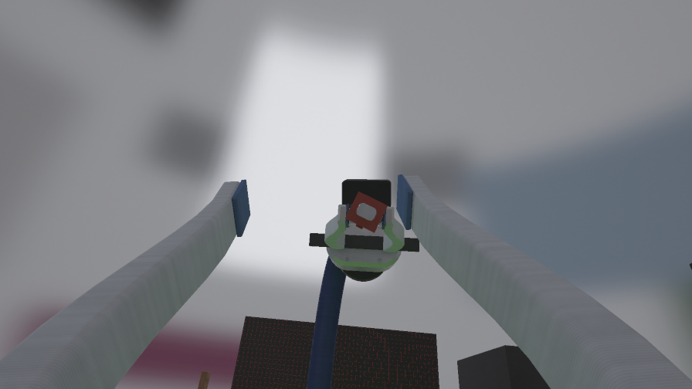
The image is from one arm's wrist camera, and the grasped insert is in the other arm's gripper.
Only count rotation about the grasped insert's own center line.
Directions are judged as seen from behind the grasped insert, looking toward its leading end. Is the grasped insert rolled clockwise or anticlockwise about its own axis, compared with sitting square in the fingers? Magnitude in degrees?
Anticlockwise, 23.8°
